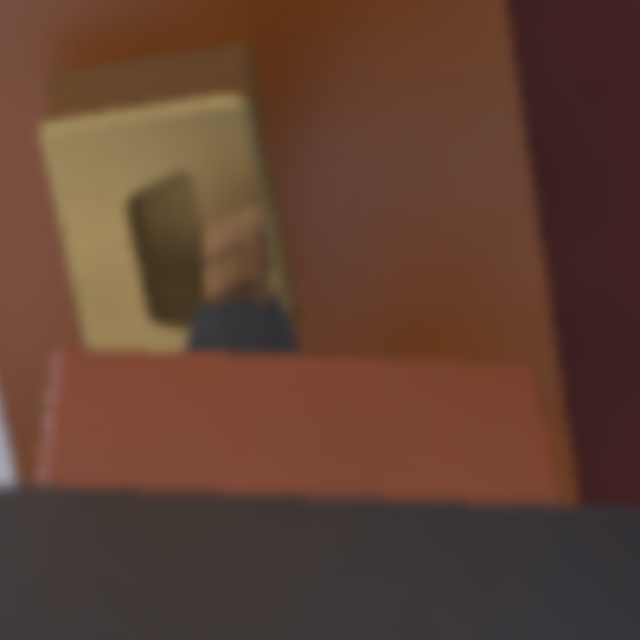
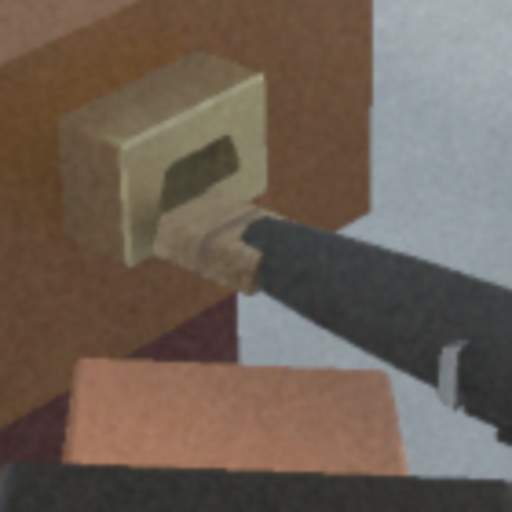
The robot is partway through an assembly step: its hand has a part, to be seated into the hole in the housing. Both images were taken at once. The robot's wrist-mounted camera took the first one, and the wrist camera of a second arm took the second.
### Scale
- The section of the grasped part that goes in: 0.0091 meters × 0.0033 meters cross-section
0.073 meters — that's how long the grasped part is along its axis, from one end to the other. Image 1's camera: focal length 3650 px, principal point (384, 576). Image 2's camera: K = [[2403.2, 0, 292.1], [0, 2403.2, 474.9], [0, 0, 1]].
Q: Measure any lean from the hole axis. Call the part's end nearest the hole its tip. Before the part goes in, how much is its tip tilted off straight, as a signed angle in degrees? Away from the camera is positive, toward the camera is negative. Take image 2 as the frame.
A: -3°

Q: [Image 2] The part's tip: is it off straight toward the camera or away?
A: Toward, by 3°.

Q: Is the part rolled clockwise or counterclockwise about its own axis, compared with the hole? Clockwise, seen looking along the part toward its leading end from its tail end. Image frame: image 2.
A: clockwise
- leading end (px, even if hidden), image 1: (242, 282)
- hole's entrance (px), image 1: (172, 256)
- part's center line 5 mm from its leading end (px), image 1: (242, 318)
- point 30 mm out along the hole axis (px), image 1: (152, 528)
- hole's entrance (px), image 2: (199, 170)
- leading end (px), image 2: (187, 218)
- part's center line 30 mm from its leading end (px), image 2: (488, 346)
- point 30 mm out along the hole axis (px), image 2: (492, 294)
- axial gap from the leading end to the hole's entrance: 0 mm
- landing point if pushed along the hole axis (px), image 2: (184, 217)
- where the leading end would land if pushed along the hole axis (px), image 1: (242, 279)
